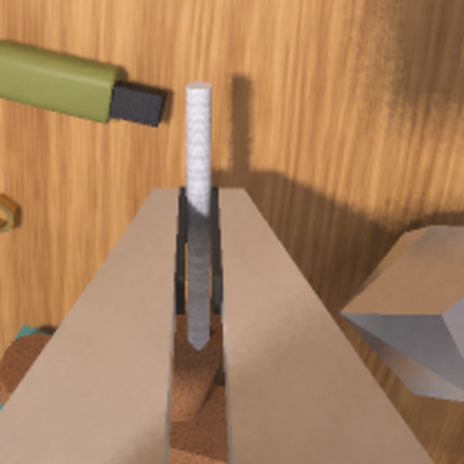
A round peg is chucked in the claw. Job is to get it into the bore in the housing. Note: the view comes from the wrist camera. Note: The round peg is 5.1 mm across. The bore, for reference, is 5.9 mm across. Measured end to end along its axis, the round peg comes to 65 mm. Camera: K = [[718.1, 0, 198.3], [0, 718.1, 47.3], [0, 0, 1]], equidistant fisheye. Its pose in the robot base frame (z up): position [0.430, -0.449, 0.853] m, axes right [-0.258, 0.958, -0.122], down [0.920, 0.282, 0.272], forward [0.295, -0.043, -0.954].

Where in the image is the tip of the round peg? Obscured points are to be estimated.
[198, 347]
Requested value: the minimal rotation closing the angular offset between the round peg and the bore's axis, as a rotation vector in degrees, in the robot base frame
[0, 1, -15]
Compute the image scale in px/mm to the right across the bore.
4.0
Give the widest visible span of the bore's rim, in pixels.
23
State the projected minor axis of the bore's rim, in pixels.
14
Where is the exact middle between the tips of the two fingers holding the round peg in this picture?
[198, 202]
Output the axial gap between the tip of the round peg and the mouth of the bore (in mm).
4
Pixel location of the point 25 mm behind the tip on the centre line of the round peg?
[198, 258]
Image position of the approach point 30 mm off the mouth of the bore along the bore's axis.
[236, 232]
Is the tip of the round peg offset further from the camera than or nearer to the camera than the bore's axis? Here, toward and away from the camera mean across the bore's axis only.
Nearer
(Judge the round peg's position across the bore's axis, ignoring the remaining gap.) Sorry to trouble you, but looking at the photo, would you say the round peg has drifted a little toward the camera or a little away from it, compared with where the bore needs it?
toward
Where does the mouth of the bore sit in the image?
[202, 327]
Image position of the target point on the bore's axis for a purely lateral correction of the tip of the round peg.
[206, 315]
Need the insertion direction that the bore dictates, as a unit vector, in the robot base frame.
[1.00, 0.00, 0.00]
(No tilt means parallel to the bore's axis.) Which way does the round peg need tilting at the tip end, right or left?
Left
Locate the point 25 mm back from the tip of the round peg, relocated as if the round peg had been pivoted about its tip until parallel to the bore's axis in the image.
[228, 264]
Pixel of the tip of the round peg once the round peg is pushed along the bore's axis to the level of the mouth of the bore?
[194, 360]
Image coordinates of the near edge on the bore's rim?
[200, 334]
